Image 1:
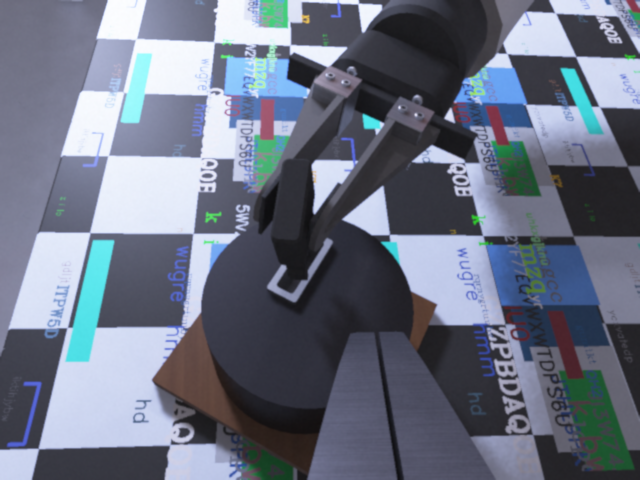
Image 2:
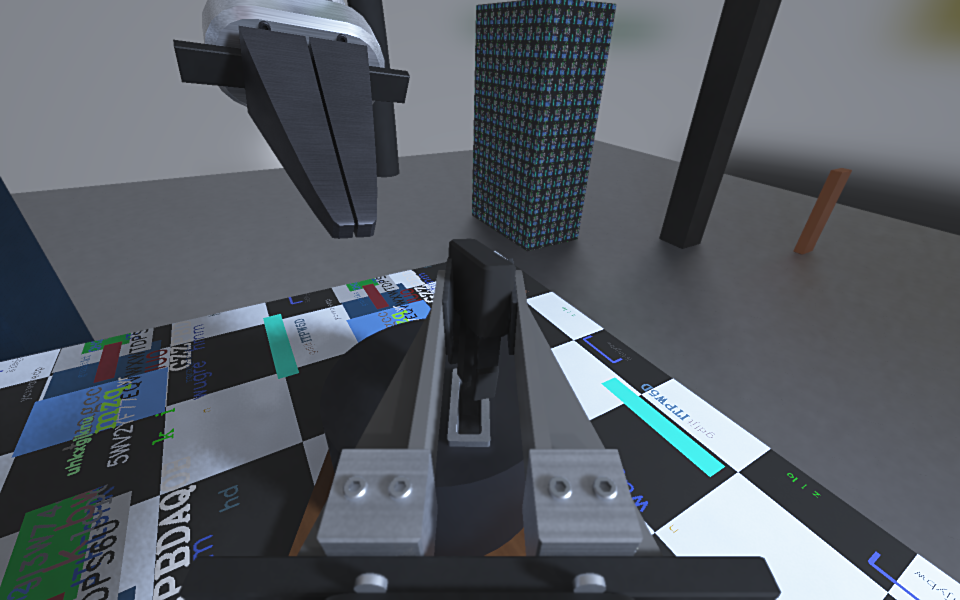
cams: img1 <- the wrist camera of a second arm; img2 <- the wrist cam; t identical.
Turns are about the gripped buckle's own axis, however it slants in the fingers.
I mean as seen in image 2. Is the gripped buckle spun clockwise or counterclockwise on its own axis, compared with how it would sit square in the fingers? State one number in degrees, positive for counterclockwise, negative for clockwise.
22.3
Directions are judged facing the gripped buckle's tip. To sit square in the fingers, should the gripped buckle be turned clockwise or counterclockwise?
counterclockwise
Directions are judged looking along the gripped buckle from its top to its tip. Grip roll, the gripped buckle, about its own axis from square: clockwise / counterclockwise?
counterclockwise
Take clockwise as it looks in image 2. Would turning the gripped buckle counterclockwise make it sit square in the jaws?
no
